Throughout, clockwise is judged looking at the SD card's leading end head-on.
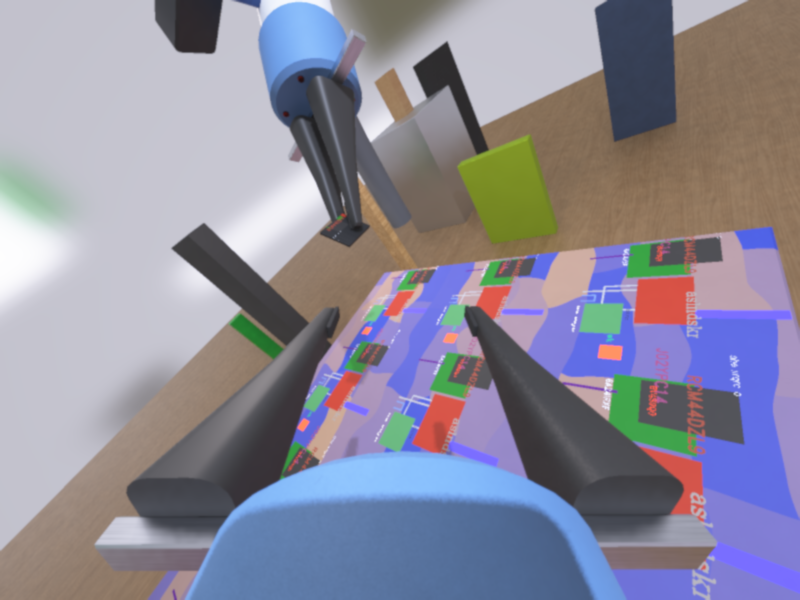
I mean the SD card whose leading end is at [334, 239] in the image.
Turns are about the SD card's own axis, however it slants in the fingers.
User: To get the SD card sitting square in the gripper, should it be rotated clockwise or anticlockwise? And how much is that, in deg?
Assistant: Clockwise, 32°
